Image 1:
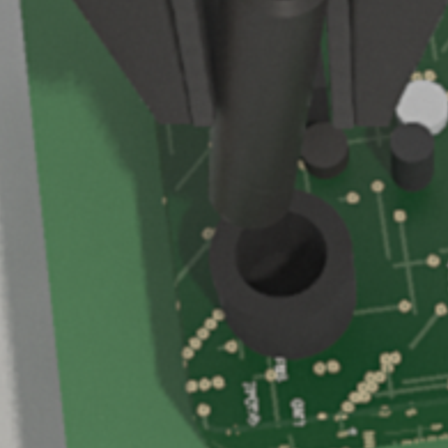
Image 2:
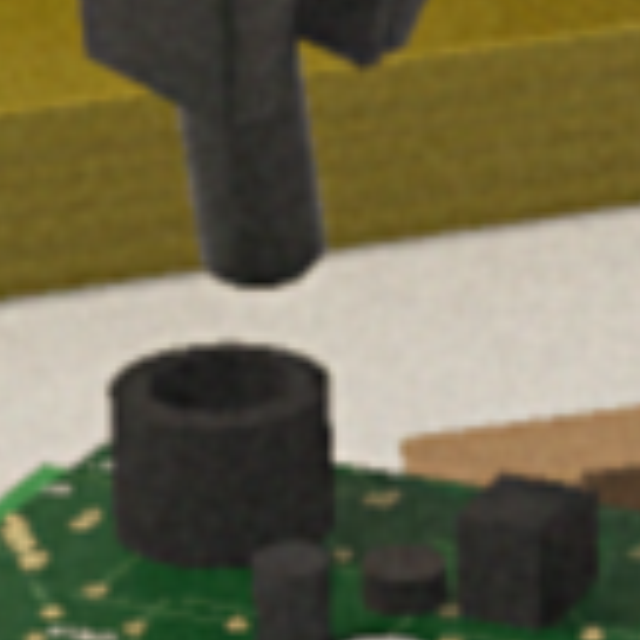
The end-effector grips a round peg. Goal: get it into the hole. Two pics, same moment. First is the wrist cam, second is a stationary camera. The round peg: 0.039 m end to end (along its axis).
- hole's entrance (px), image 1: (280, 254)
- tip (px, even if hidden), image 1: (249, 193)
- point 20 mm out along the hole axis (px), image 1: (263, 164)
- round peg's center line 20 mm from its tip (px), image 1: (262, 91)
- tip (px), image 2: (266, 266)
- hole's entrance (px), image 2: (219, 383)
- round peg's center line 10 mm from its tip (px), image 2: (248, 146)
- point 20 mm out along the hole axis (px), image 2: (209, 129)
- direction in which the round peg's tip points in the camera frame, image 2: [0.11, 0.89, 0.45]
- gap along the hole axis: 9 mm
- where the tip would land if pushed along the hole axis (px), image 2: (270, 378)
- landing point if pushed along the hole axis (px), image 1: (258, 232)
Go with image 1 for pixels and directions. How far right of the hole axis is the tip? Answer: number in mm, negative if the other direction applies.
-2
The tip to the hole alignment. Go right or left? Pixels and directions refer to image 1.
right
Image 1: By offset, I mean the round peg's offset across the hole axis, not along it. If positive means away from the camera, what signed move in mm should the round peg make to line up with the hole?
-3 mm
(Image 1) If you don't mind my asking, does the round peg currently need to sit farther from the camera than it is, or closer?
closer
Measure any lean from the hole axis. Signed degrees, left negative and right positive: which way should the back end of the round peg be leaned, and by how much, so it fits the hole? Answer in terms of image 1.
-9.6°
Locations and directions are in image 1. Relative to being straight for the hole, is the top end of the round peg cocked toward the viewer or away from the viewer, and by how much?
Toward the viewer, 2.2°
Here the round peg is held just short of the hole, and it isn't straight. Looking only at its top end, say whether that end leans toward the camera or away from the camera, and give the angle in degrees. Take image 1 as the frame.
Toward the camera, 2.2°
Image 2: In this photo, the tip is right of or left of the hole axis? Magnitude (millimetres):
4 mm right
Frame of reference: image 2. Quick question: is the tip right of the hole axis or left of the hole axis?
right
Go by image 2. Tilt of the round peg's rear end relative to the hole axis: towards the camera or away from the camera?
towards
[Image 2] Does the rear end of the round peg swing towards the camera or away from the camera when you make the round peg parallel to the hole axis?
away
